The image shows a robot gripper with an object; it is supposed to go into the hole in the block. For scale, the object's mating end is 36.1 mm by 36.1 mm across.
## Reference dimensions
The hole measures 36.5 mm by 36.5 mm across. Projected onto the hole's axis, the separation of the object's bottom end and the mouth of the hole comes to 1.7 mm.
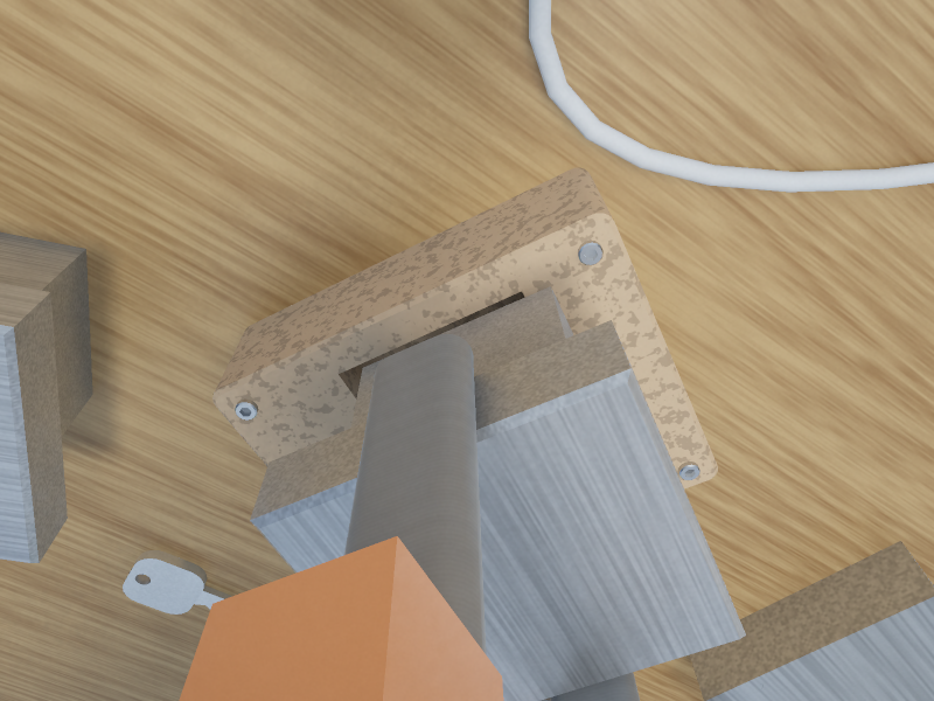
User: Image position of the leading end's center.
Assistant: [497, 405]
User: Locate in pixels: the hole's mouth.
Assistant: [473, 409]
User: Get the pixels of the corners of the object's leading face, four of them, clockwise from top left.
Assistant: [362, 367], [550, 286], [622, 440], [452, 504]
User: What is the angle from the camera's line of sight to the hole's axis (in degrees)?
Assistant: 36
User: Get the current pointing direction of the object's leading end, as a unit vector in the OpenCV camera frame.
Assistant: [-0.02, -0.51, 0.86]
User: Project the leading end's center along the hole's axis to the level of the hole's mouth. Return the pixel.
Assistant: [496, 399]
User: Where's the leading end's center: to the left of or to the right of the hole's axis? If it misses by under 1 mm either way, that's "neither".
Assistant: right
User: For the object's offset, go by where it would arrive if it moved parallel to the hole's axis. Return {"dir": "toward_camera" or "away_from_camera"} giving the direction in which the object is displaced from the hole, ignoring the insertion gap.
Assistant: {"dir": "toward_camera"}
